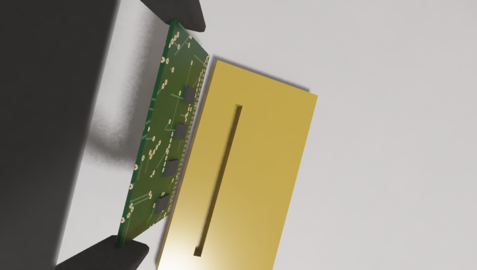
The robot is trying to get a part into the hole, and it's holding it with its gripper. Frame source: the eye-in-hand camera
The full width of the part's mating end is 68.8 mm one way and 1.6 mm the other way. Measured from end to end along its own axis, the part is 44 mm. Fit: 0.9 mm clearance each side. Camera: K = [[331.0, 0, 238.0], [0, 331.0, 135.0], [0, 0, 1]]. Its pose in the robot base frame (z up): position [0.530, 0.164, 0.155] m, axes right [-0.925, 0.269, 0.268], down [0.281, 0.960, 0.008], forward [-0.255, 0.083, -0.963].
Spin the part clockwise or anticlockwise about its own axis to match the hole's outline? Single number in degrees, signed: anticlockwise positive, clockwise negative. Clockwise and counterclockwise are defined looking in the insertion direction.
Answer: -1

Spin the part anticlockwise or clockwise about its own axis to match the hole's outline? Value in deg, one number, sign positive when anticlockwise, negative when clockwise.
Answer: -1

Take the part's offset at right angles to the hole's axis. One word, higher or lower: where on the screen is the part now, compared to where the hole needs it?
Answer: higher

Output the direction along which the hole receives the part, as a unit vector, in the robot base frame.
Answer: [0.00, 0.00, -1.00]

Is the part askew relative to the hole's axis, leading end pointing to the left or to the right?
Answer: right

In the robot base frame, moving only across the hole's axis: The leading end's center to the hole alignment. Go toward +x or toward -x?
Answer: -x

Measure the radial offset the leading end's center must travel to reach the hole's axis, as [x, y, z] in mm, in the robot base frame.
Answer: [-8.3, 23.4, 0.0]

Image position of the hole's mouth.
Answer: (218, 179)

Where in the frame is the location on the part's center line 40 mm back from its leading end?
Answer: (149, 134)

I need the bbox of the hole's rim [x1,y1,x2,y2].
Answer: [193, 103, 242, 257]

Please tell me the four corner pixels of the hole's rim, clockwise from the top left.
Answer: (235, 103), (242, 105), (200, 257), (193, 255)

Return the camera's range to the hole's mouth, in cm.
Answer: 15.1 cm

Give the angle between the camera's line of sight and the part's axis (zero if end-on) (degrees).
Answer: 16°

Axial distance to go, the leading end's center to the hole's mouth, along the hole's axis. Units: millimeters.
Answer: Hard to tell from nearly end-on: probably 0 to 9 mm. A look from the side would help.

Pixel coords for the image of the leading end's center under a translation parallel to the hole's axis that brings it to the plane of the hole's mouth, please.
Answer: (186, 134)

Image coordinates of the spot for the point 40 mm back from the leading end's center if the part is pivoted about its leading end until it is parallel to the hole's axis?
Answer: (203, 136)
